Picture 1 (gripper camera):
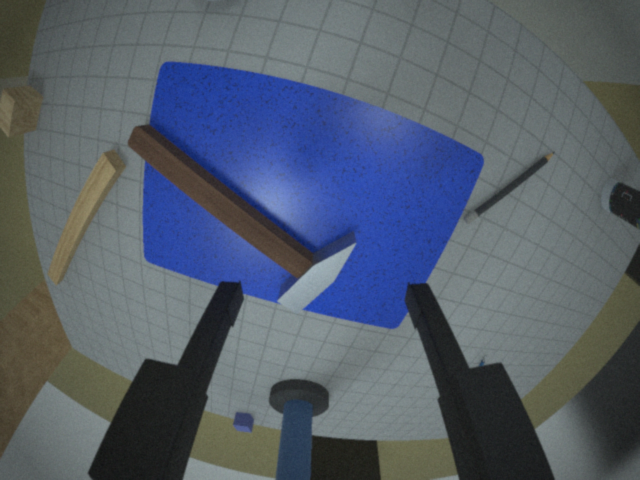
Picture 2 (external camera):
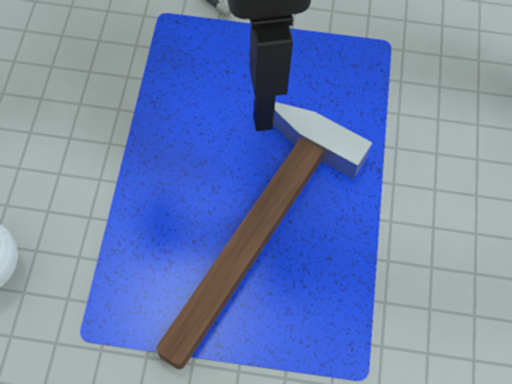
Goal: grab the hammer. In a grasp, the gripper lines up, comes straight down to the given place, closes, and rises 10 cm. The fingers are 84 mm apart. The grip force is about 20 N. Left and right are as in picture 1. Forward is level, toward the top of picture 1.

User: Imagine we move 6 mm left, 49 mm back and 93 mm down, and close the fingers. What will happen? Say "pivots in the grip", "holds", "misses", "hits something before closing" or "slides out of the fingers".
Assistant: holds

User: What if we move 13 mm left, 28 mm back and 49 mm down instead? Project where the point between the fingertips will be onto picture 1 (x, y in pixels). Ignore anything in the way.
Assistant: (305, 280)

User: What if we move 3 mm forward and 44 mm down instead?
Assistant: (324, 246)

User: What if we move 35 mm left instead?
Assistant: (254, 290)

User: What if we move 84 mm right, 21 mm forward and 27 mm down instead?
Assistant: (464, 232)
